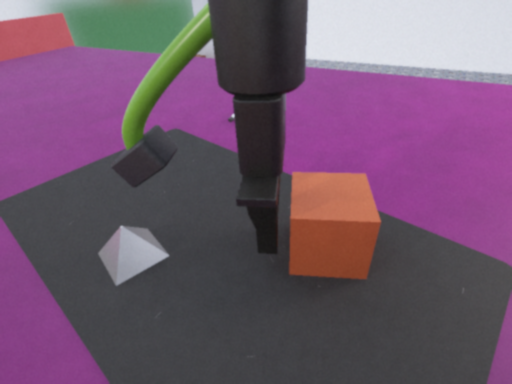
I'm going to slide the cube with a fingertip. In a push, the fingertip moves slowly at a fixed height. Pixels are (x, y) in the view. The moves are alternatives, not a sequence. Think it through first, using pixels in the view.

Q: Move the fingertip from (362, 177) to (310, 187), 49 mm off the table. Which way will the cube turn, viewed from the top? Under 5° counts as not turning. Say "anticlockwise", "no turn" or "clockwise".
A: Center of mass: (327, 223)
Looking along the push, its line passes 30 mm right of the center of mass.
Pushing on the right turns it counterclockwise.
Answer: anticlockwise

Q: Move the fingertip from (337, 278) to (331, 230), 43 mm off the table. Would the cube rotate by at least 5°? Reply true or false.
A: Center of mass: (327, 223)
The line of the push goes through the center of mass.
That leaves almost no lever to turn it.
Answer: false

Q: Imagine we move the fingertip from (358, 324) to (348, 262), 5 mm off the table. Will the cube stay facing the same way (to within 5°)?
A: Center of mass: (327, 223)
Looking along the push, its line passes 18 mm right of the center of mass.
Pushing on the right turns it counterclockwise.
Answer: No
